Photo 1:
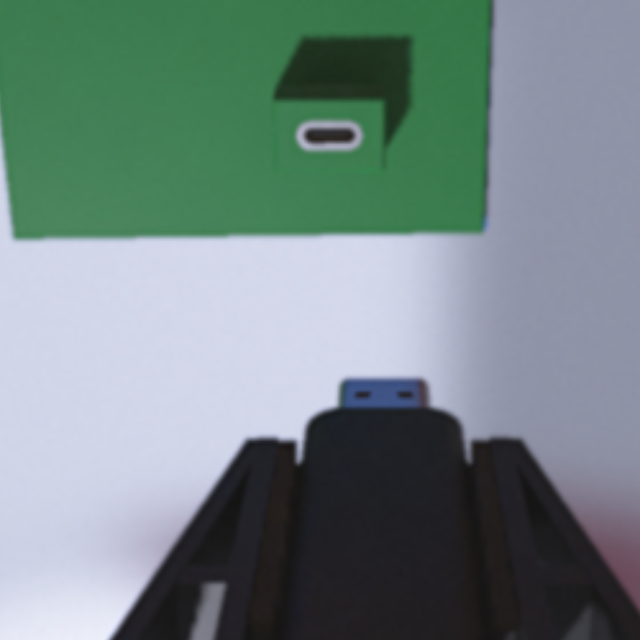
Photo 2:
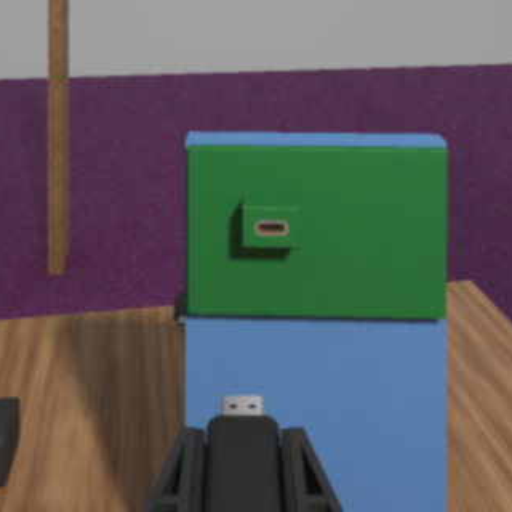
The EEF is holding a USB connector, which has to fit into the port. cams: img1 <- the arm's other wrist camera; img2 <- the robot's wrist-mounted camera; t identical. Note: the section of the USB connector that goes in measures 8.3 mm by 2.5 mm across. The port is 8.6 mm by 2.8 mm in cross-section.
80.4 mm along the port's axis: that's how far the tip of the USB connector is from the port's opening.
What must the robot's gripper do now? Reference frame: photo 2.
Tilt the USB connector's tail end 2° left, pivoting on its tip. Shift the USB connector 6.0 mm right. Then push it straight in.
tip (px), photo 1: [384, 388]
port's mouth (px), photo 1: [329, 135]
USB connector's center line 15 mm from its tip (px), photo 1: [384, 491]
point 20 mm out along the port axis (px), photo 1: [327, 173]
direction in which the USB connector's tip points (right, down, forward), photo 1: [0.00, -0.30, 0.95]
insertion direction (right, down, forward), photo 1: [-0.04, -0.30, 0.95]
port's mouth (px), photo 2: [271, 228]
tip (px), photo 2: [242, 401]
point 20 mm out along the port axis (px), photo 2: [271, 258]
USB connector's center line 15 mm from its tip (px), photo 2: [242, 460]
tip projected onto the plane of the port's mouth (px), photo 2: [252, 226]
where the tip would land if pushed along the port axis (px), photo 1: [366, 137]
